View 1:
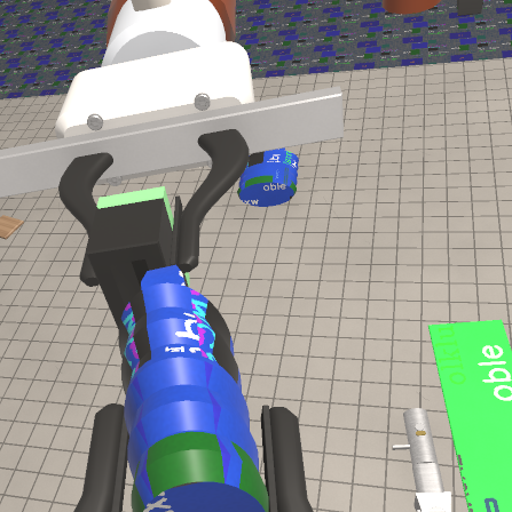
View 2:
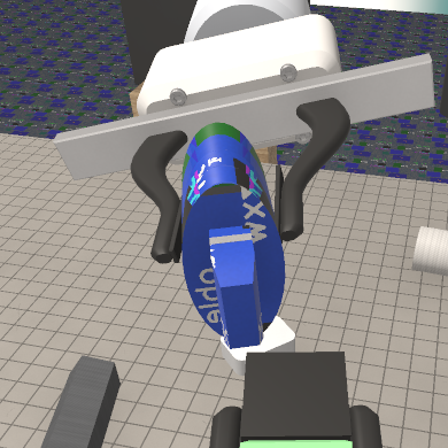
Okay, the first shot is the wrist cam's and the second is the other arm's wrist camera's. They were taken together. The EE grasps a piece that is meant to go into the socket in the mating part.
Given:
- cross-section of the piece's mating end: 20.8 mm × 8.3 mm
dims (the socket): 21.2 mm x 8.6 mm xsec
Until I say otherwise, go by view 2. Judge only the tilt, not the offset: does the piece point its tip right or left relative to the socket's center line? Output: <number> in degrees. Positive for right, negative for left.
8
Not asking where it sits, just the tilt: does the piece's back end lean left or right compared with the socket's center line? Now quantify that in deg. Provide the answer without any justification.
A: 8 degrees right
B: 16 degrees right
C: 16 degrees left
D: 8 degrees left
D
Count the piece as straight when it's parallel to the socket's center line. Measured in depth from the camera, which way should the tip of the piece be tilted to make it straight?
Away from the camera
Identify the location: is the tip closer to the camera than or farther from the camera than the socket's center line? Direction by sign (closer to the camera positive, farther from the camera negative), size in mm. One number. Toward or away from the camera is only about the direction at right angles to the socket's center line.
9.6
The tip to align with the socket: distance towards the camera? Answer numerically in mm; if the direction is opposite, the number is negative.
-9.6
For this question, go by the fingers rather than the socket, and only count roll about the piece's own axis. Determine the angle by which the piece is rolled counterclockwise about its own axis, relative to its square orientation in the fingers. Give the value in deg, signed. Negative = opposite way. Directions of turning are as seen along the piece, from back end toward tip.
10
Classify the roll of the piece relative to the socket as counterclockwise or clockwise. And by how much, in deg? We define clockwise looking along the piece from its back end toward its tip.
2 degrees clockwise
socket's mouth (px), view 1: (139, 296)
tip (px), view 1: (168, 293)
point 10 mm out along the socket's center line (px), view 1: (135, 325)
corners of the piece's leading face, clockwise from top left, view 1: (147, 271), (176, 264), (188, 313), (162, 318)
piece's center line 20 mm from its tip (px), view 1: (180, 367)
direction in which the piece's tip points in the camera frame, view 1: [-0.15, -0.77, 0.62]
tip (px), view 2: (241, 317)
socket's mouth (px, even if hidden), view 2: (295, 402)
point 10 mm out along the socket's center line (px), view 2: (295, 362)
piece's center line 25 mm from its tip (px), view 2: (232, 249)
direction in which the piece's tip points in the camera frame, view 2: [0.16, 0.63, -0.76]
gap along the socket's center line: 12.6 mm
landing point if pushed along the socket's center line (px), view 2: (236, 367)
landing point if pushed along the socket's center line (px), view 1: (171, 256)
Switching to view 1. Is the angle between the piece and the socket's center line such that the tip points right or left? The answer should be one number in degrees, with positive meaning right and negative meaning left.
-10
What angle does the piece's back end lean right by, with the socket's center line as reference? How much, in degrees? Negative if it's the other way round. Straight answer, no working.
10
